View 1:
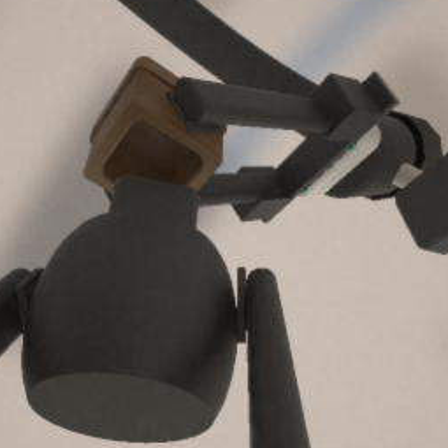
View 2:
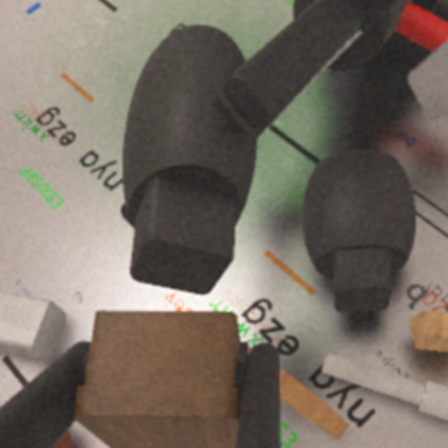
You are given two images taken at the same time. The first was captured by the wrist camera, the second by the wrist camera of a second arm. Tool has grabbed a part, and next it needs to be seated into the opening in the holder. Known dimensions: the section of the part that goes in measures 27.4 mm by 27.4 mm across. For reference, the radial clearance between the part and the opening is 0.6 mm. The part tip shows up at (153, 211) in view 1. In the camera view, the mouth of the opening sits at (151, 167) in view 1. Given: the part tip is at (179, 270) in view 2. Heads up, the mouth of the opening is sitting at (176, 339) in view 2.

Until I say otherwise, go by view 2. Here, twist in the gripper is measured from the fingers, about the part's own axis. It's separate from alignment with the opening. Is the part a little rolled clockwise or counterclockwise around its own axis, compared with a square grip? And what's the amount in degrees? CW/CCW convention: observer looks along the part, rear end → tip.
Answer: Clockwise, 14.3°
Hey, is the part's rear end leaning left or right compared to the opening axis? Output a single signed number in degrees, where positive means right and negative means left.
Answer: 0.0
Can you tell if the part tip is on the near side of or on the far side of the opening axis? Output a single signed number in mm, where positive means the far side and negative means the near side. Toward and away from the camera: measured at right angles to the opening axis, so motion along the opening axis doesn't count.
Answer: -3.4
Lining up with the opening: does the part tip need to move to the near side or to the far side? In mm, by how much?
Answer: Far side, 3.4 mm
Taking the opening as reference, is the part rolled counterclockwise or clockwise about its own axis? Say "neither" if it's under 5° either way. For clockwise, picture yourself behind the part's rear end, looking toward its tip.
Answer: Counterclockwise
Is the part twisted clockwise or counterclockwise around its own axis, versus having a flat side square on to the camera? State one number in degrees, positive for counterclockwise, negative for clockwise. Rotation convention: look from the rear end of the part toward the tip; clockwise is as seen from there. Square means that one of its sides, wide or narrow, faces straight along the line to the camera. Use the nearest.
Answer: +12.5
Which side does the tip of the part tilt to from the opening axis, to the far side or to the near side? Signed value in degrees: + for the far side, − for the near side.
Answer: 0.0
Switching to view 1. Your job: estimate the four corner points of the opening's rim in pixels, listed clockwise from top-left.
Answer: (137, 117), (206, 161), (164, 210), (98, 173)
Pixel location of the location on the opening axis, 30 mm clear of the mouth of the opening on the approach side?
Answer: (141, 223)
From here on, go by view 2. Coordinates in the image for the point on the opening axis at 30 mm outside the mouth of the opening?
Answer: (183, 252)
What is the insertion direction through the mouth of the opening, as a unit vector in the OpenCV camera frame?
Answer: [-0.02, 0.93, -0.36]
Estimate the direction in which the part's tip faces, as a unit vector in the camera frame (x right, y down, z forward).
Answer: [-0.02, 0.93, -0.36]
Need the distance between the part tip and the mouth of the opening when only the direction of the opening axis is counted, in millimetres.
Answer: 21.5 mm
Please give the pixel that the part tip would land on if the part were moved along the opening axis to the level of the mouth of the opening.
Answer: (174, 335)
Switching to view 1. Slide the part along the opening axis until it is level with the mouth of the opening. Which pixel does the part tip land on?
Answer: (159, 172)
